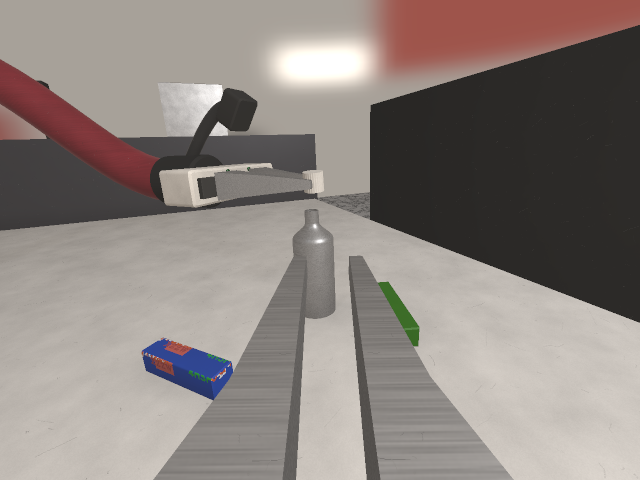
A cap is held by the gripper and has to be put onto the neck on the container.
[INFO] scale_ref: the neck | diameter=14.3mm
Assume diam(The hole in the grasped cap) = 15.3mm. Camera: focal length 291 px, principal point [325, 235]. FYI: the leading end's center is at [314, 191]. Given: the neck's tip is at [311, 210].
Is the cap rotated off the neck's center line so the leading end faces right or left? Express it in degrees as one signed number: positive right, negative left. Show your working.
Leading end at [314, 191]
10 mm back along its center line: [313, 181]
If it were straight, that would be at [313, 181]
The difference has a component of 0.4 px left
At about 1.0 px/mm, that's 0.4 / 1.0 = 0.4 mm
Its rear end leans asin(0.4 / 10) = 2° that way, so its leading end points right
=> 2
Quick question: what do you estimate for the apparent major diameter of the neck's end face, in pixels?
14
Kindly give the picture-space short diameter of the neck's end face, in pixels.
3
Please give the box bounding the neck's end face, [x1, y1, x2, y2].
[304, 208, 318, 211]
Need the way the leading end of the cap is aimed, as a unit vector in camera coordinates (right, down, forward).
[0.07, 0.93, 0.37]
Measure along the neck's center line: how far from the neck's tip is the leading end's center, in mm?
18.3 mm
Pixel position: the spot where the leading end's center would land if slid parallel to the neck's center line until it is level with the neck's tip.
[315, 208]
